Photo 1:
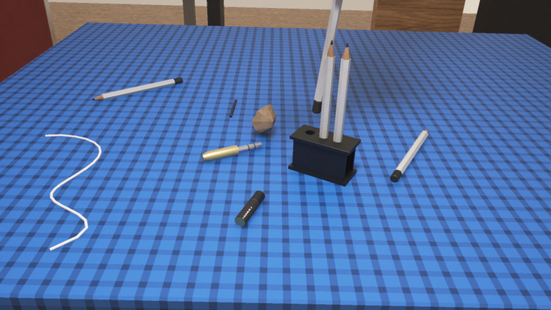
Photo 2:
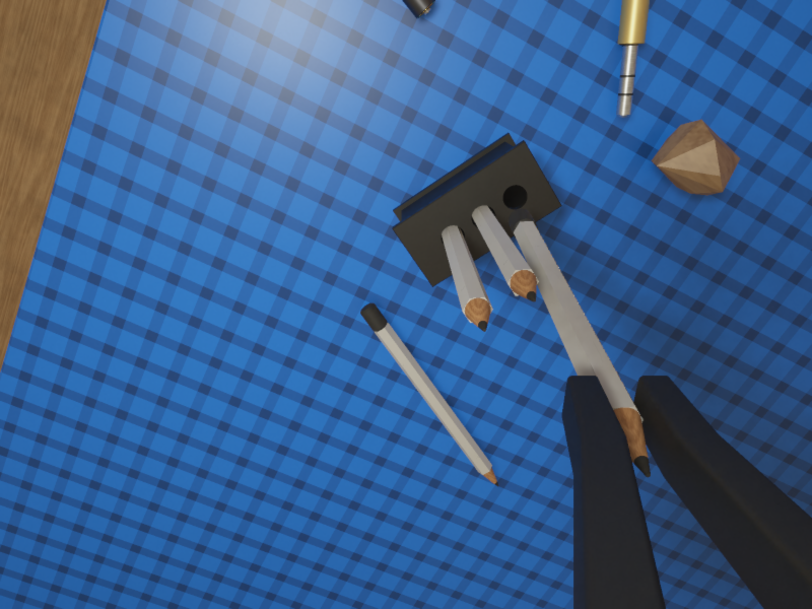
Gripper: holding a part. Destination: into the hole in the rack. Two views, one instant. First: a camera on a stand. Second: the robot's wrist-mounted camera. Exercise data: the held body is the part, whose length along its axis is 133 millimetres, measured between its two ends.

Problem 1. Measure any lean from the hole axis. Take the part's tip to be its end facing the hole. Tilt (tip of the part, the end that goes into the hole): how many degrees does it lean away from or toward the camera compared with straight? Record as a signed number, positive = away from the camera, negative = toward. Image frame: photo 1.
-3°
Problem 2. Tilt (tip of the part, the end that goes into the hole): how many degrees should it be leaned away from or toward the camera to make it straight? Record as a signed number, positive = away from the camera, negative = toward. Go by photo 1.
3°
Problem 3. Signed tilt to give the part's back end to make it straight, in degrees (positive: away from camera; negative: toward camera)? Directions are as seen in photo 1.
-3°
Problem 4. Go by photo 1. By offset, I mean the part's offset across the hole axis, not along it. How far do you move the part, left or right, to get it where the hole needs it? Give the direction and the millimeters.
4 mm left
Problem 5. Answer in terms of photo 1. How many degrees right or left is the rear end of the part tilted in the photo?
6° right.
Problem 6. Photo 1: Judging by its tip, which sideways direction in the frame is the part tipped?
Left
